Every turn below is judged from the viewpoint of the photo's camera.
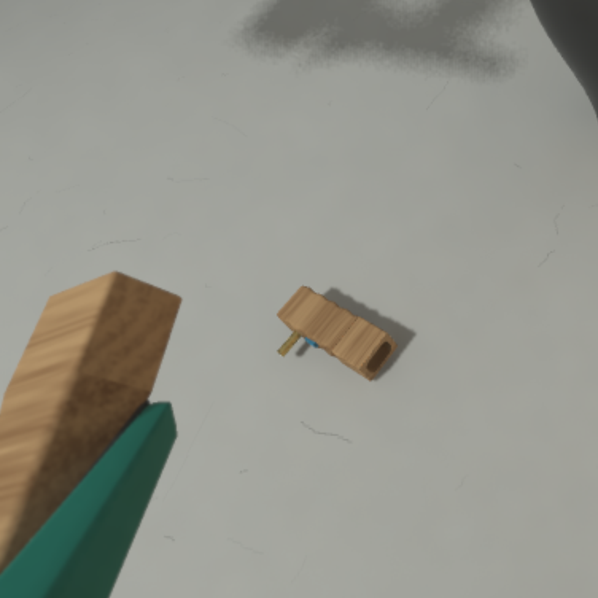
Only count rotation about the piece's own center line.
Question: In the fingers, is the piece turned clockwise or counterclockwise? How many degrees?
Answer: Counterclockwise, 28°
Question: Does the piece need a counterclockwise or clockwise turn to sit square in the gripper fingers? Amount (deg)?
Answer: Clockwise, 28°
